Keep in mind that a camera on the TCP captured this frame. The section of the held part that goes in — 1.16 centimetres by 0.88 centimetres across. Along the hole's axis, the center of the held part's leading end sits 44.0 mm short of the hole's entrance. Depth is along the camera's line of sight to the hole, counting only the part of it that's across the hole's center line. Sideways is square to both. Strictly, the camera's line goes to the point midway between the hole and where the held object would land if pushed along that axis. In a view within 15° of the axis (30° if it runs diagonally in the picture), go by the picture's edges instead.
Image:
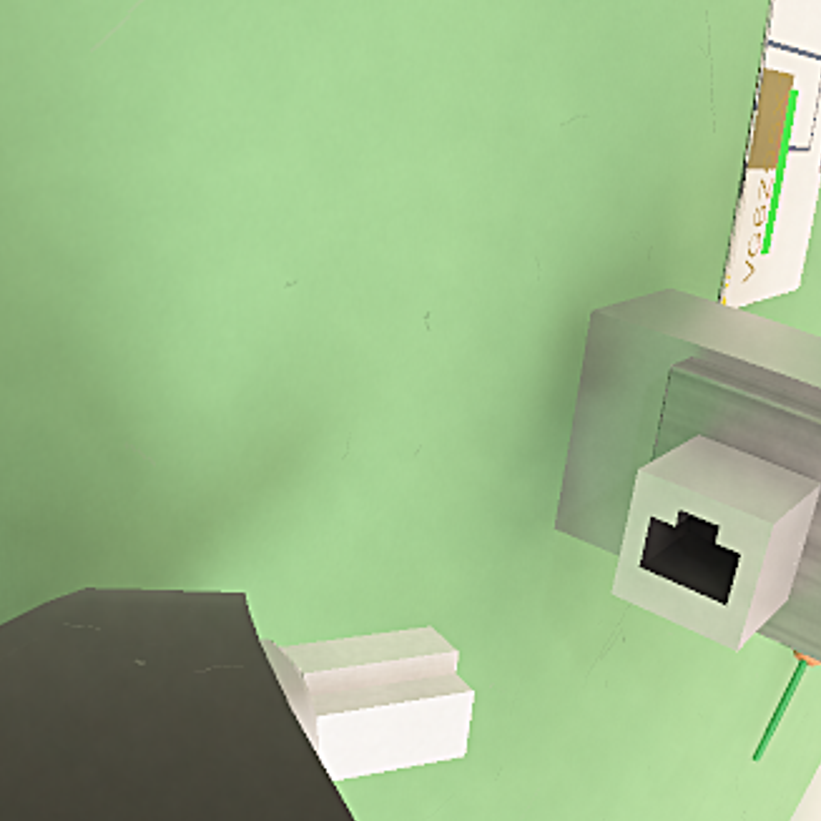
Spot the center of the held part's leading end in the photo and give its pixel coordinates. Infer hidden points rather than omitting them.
(440, 692)

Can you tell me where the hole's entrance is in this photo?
(688, 560)

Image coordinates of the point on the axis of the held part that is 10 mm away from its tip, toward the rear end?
(339, 708)

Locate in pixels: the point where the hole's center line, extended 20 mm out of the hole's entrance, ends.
(612, 620)

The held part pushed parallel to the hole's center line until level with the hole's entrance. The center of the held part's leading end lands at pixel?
(649, 545)

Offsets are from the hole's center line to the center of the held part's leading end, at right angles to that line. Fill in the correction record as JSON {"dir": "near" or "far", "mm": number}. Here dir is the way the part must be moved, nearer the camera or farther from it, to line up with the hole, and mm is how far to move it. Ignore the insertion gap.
{"dir": "near", "mm": 3}

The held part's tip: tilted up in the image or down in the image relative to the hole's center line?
down

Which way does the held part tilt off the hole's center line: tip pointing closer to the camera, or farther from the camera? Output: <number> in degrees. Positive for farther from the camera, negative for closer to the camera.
-15

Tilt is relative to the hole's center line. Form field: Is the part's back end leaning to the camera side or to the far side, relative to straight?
The back end leans 15° to the far side.

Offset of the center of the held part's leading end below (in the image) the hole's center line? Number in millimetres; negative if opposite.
-4

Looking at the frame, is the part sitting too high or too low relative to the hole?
Too high
